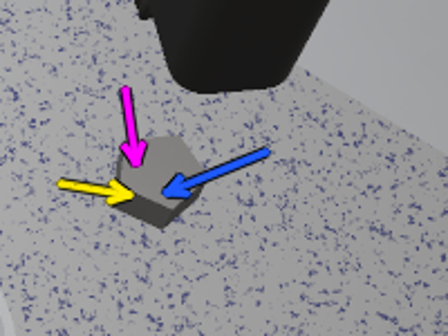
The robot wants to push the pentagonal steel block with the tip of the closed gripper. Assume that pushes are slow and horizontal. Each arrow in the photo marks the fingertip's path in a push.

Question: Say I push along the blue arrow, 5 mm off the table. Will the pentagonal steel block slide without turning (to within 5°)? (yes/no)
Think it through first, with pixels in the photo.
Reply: The push goes from (266, 152) to (167, 192).
In the photo, it goes mostly left.
The center of mass is at (156, 180).
The push's line passes below the center of mass.
Pushing left, below the center of mass, turns it clockwise.
Answer: no
